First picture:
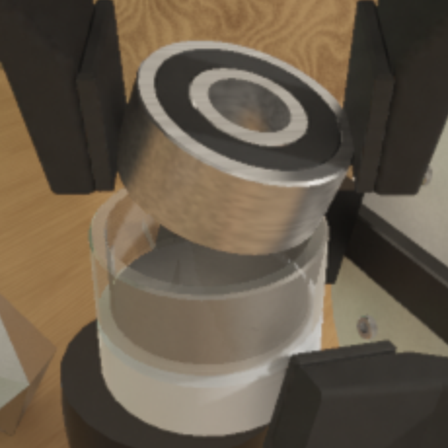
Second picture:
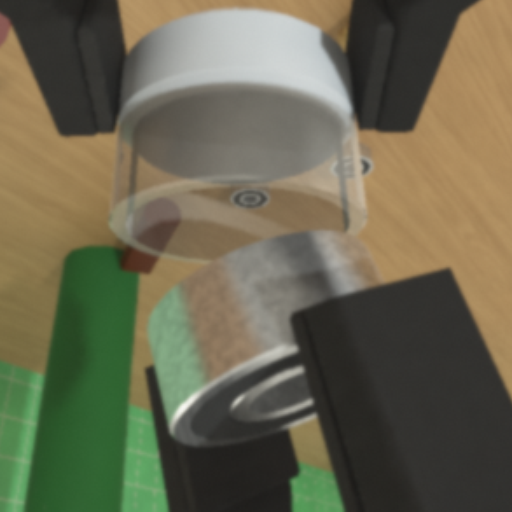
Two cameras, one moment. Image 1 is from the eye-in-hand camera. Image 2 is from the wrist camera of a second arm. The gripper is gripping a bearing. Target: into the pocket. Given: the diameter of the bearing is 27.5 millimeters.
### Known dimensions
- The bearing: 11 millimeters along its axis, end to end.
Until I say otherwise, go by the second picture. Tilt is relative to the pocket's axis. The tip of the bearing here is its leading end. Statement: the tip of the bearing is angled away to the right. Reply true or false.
false

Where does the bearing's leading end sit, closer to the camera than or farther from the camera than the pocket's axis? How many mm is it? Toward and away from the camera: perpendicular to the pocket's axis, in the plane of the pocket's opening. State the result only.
0.6 mm closer

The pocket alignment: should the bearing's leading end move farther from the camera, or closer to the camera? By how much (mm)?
0.6 mm farther

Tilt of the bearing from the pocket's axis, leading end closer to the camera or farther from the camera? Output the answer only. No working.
Farther
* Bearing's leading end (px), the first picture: (221,172)
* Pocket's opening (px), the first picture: (208,221)
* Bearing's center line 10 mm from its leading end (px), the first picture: (247,110)
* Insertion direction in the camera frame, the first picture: [0.00, 0.90, 0.44]
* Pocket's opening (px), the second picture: (238,229)
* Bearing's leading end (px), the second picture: (262,298)
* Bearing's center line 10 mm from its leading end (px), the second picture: (292,382)
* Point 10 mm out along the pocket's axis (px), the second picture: (239,311)
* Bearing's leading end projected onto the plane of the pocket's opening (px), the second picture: (259,227)
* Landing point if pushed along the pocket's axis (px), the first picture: (222,230)
